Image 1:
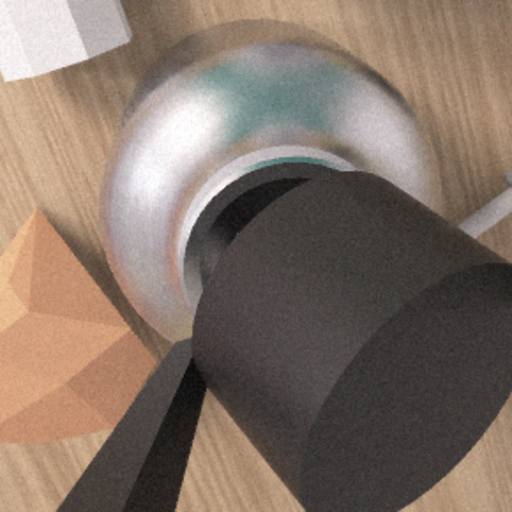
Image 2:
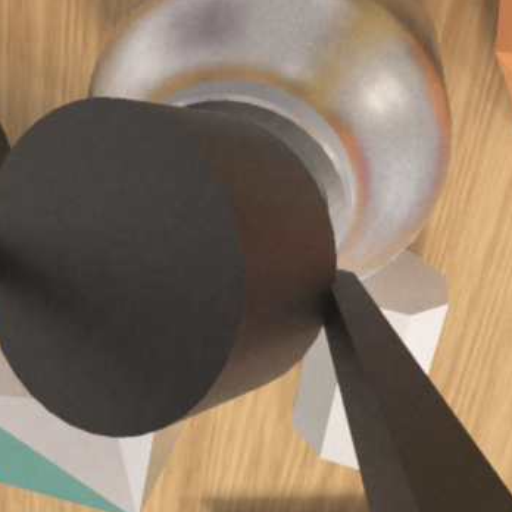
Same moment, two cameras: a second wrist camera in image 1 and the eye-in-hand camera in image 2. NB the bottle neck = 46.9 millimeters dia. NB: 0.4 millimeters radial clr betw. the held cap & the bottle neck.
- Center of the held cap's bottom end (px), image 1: (310,292)
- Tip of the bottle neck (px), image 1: (292,265)
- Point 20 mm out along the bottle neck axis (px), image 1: (306,309)
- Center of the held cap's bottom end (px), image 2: (202,249)
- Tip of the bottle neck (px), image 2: (229,204)
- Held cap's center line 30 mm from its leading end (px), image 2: (102,261)
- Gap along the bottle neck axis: 0.016 m
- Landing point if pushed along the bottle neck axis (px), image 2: (219,207)
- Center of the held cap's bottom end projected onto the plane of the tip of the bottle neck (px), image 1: (298,257)
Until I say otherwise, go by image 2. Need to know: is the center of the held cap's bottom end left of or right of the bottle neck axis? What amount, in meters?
Left, 0.001 m
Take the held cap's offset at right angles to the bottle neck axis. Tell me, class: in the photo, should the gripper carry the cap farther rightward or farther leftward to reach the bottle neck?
It should carry it farther rightward.
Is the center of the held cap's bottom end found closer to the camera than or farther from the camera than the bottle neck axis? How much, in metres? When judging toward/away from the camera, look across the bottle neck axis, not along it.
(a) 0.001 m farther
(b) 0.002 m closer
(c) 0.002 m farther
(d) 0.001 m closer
c
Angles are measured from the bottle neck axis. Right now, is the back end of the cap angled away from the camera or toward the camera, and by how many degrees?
Toward the camera, 16.9 degrees
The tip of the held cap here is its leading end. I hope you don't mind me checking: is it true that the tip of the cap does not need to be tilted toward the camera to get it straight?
No
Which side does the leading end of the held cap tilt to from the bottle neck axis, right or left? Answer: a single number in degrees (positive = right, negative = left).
26.4
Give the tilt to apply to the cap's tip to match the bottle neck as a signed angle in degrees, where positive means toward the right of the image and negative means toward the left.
-26.4°
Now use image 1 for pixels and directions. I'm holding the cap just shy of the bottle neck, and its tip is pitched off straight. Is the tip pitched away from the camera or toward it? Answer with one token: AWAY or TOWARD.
TOWARD
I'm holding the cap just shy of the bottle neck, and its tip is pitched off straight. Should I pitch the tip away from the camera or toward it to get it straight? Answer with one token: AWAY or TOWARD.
AWAY
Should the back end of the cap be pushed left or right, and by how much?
Left, 22.5°
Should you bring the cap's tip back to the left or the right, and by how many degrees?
The right, 22.5°
